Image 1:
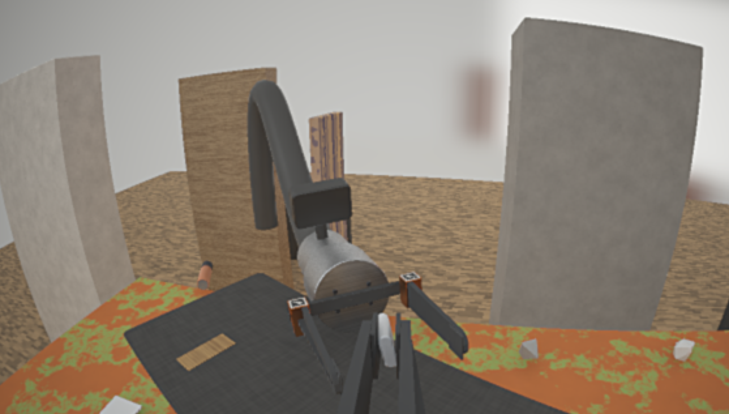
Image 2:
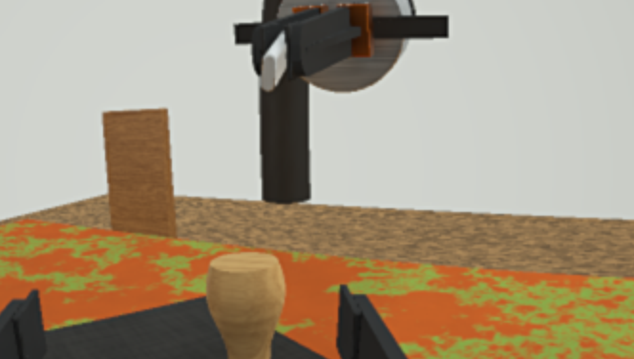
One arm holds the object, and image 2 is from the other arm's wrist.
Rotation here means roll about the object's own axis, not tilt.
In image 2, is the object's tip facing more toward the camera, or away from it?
Toward
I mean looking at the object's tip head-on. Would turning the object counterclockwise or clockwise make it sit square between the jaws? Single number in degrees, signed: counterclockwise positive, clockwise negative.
13
